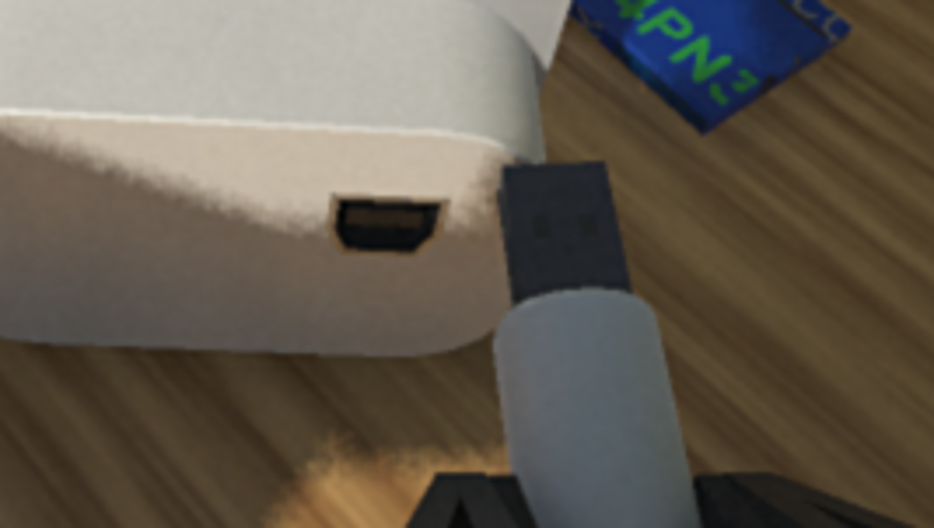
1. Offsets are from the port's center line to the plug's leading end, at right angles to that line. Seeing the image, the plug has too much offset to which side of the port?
The right

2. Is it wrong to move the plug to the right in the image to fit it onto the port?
Yes

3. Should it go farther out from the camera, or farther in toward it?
Farther out from the camera, 8 mm.

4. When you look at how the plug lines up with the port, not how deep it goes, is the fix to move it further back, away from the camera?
Yes

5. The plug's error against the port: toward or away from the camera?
Toward

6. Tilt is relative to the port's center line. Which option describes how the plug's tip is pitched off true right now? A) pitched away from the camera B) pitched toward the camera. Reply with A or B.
B

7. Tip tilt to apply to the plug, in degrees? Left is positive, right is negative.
-2°

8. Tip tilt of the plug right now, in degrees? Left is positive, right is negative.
+2°

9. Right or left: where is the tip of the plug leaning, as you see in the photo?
left
